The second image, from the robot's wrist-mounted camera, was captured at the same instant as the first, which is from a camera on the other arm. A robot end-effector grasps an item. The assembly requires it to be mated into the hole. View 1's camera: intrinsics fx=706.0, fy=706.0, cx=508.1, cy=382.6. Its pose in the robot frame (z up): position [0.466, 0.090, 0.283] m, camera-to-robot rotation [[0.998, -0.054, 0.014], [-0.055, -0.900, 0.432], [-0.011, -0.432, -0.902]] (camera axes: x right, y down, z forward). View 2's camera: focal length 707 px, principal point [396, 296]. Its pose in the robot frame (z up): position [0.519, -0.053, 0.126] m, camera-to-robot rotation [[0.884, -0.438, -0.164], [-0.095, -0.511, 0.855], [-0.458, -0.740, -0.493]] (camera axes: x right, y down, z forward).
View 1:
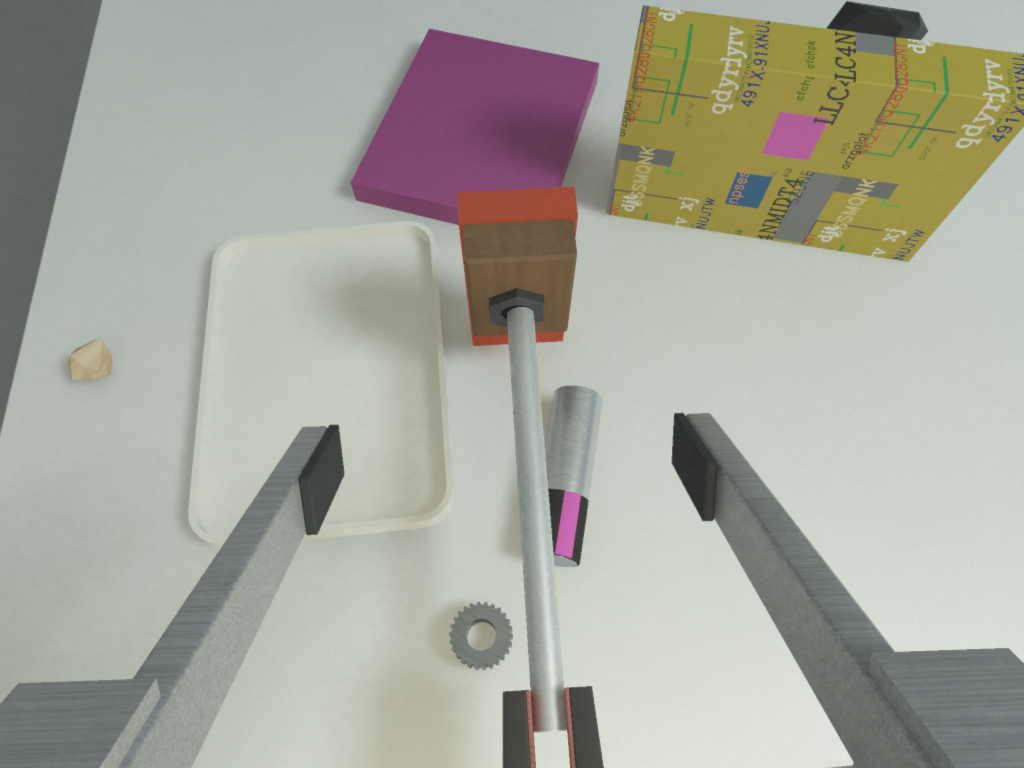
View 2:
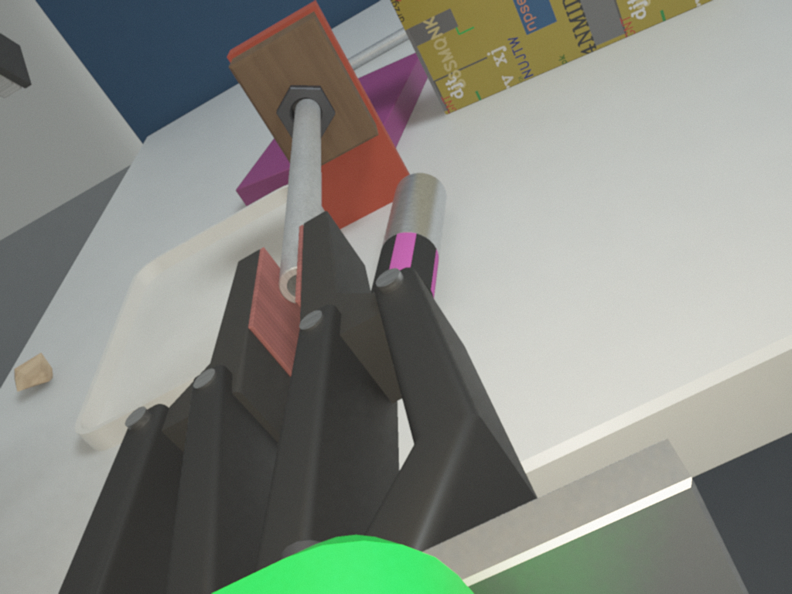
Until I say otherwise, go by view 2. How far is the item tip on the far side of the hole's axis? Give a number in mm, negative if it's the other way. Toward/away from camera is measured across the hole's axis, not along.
-1
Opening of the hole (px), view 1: [517, 314]
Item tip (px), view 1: [520, 314]
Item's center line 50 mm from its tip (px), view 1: [529, 441]
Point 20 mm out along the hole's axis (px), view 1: [520, 362]
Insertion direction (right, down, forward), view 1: [-0.05, -0.90, 0.43]
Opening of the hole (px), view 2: [305, 113]
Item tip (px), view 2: [307, 111]
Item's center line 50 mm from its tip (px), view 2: [306, 154]
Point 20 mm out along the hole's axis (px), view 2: [305, 129]
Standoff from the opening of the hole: 0 mm
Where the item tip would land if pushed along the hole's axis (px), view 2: [307, 111]
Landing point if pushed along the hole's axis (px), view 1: [520, 313]
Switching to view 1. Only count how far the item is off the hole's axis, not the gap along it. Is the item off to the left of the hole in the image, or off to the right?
It's off to the right.
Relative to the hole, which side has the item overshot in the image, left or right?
Right
